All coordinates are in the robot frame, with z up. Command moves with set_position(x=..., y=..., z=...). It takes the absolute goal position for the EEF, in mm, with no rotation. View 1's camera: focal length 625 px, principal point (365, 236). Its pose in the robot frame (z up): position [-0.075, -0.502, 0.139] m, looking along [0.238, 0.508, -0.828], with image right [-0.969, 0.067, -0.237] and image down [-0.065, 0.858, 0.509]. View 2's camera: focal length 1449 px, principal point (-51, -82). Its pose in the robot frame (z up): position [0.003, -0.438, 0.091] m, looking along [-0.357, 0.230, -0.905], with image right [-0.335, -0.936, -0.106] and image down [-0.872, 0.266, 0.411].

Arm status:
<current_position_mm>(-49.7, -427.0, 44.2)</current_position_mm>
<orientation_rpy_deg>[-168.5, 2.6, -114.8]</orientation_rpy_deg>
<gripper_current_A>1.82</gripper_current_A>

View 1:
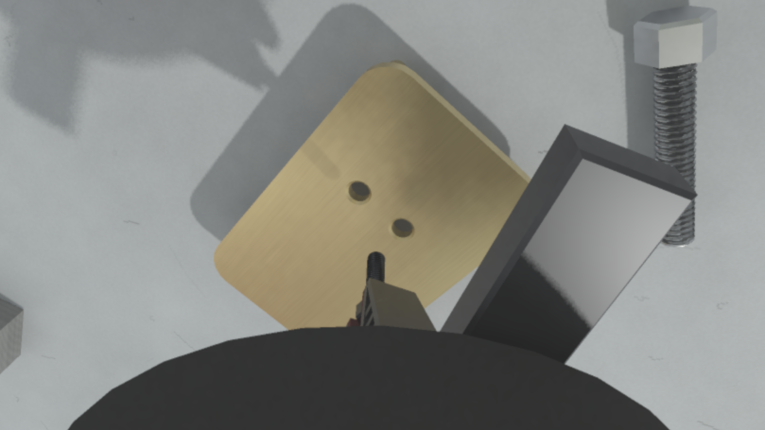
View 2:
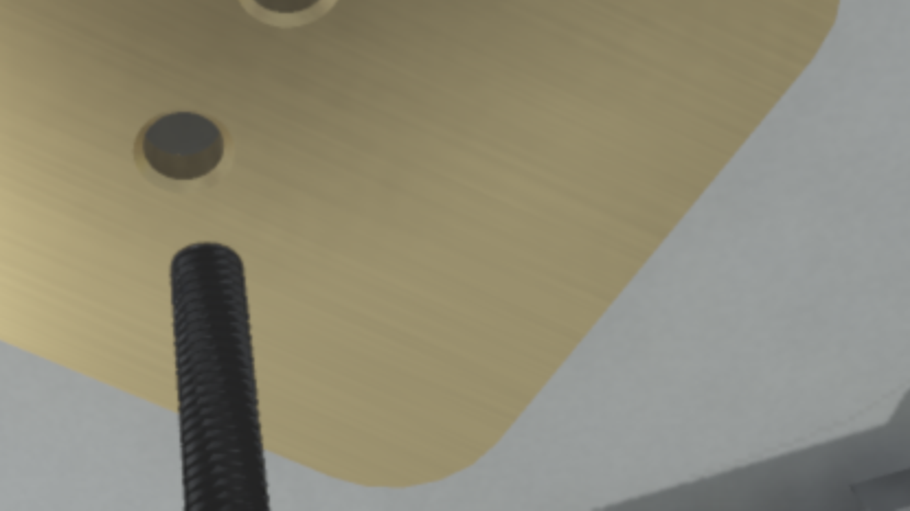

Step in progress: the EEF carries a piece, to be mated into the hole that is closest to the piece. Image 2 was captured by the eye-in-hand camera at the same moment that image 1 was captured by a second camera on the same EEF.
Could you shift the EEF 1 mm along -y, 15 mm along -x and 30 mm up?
set_position(x=-64.7, y=-428.0, z=74.2)
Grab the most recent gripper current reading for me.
1.82 A
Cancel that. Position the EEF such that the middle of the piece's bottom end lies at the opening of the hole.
set_position(x=-52.3, y=-425.6, z=28.9)
